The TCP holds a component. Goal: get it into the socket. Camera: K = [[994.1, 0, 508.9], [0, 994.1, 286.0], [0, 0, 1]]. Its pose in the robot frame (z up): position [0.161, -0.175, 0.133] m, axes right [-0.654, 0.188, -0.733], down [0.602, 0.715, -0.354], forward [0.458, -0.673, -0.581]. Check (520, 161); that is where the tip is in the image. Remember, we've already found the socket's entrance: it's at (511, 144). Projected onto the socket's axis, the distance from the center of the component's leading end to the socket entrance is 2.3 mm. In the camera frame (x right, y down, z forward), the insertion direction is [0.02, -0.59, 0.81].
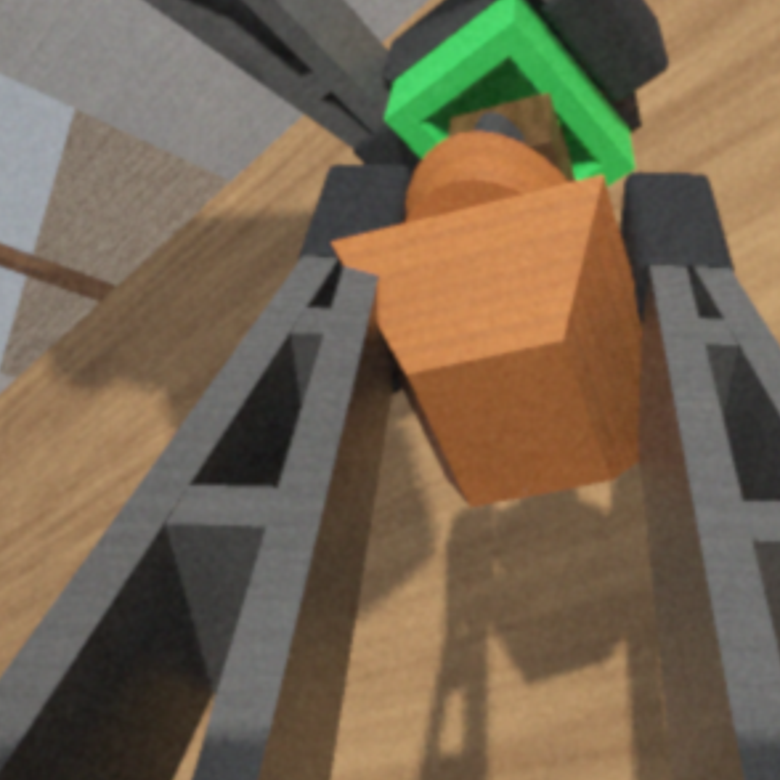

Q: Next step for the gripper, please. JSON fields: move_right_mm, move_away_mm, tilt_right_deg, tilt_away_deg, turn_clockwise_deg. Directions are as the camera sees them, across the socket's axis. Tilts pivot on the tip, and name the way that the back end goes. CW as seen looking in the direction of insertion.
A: {"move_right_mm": -1.2, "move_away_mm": -1.3, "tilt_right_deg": 0, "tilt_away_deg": 0, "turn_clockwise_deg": -22}

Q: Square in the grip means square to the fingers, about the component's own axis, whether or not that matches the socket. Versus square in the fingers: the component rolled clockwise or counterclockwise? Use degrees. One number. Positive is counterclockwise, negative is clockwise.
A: 18

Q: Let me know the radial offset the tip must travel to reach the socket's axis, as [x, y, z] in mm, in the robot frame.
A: [-0.2, -0.5, 1.7]

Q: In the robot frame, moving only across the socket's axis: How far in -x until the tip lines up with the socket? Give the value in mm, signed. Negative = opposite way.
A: 0.2

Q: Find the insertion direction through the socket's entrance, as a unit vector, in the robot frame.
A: [0.00, -0.96, -0.27]

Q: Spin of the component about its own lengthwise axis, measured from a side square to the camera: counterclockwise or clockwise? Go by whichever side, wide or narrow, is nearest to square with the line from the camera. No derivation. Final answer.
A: Counterclockwise

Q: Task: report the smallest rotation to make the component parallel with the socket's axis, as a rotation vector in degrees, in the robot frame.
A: [0, 0, 0]

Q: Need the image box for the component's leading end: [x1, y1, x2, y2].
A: [455, 93, 581, 224]

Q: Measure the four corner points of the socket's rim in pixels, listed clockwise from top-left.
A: (427, 124), (508, 63), (594, 164), (514, 217)

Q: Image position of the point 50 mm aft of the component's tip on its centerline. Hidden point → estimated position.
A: (513, 422)

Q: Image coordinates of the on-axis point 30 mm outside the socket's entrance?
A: (506, 272)

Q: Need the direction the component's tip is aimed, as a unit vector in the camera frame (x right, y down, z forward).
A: [0.02, -0.59, 0.81]

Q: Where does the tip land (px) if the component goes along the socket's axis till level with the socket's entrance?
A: (520, 153)

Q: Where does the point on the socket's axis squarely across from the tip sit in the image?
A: (511, 152)
